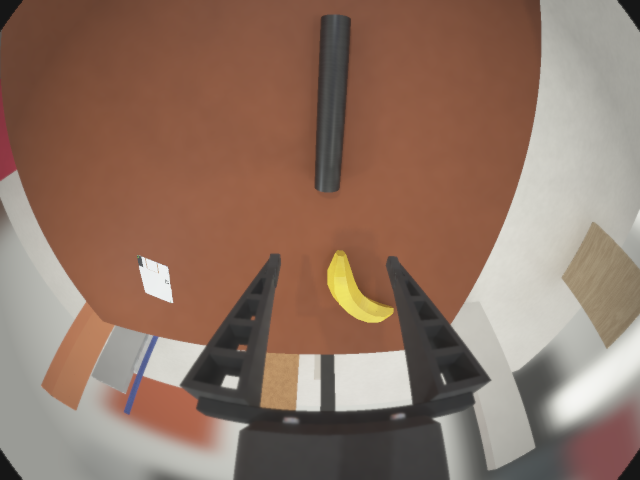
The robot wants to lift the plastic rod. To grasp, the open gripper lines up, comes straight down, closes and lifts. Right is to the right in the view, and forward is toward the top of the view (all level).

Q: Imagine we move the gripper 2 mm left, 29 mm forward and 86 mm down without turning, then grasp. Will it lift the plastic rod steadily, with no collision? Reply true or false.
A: true
